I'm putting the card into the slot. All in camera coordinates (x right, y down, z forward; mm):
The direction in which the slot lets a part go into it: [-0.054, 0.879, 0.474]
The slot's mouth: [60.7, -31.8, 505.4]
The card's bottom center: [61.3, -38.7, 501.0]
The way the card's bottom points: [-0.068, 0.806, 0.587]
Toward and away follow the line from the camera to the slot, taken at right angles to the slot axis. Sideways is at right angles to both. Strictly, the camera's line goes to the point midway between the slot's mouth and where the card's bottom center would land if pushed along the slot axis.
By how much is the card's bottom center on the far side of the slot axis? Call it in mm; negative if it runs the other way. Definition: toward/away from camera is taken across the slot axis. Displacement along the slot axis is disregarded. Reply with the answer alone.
0
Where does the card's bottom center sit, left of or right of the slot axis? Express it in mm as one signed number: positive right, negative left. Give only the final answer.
0
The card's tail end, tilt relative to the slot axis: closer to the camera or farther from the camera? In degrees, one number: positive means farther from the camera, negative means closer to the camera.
-7.5
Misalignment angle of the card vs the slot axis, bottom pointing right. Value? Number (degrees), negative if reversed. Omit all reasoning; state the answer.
-2.0
